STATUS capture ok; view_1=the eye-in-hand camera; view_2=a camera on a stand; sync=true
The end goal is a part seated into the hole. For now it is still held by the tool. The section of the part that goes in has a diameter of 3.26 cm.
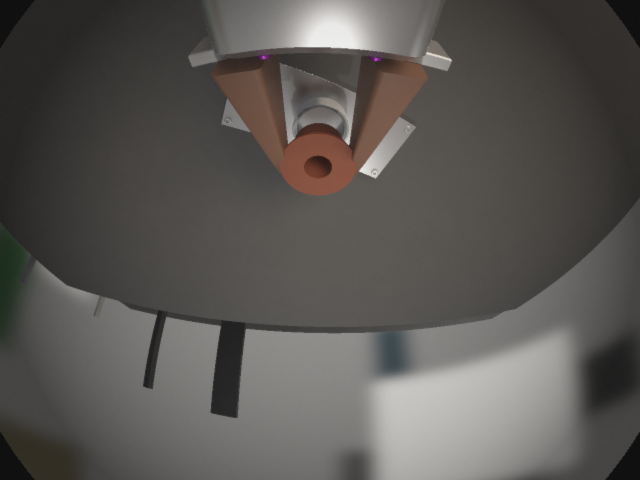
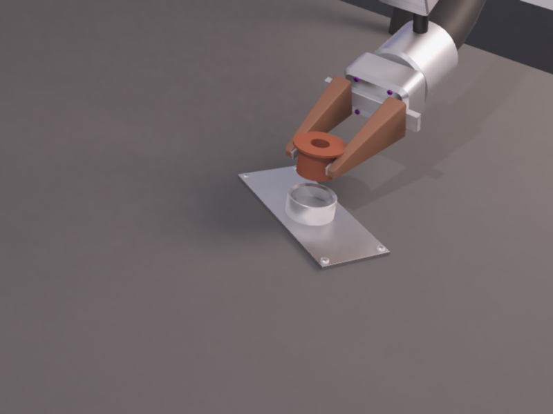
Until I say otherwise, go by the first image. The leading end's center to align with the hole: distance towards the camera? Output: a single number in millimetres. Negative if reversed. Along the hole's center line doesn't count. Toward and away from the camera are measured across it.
-0.1
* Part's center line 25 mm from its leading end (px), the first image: (318, 165)
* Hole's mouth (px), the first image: (320, 130)
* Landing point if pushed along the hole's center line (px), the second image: (311, 194)
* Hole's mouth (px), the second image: (312, 194)
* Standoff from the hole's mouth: 21.6 mm
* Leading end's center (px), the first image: (318, 144)
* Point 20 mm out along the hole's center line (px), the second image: (316, 174)
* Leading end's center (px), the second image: (315, 171)
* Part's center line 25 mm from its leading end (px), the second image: (319, 145)
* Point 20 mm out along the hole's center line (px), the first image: (320, 143)
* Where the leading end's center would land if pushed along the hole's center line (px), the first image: (319, 130)

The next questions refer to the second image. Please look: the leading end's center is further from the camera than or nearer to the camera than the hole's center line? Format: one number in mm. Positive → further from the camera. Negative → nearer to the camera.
0.7

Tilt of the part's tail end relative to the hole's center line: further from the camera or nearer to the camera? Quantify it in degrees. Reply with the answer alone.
0 degrees
